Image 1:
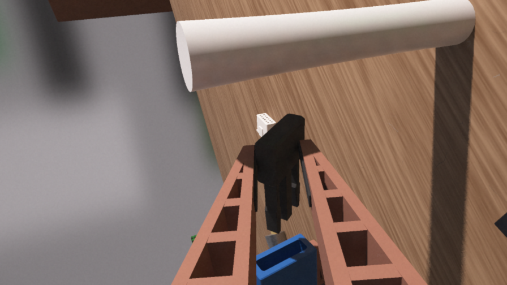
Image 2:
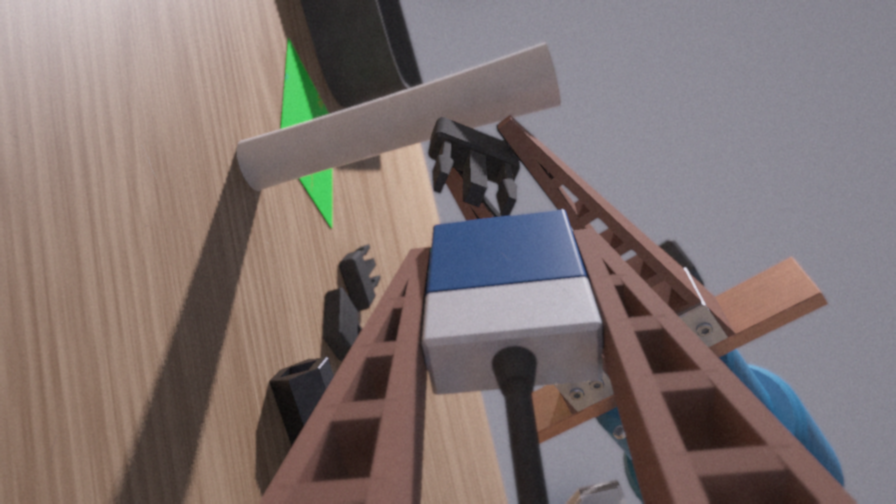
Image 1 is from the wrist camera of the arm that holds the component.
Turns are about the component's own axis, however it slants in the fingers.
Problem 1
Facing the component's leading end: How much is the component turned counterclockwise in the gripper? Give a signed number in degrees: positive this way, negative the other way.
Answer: 31
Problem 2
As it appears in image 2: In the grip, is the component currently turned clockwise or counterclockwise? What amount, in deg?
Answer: 31° counterclockwise
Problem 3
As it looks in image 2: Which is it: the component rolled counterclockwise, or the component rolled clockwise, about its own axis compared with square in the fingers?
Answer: Counterclockwise
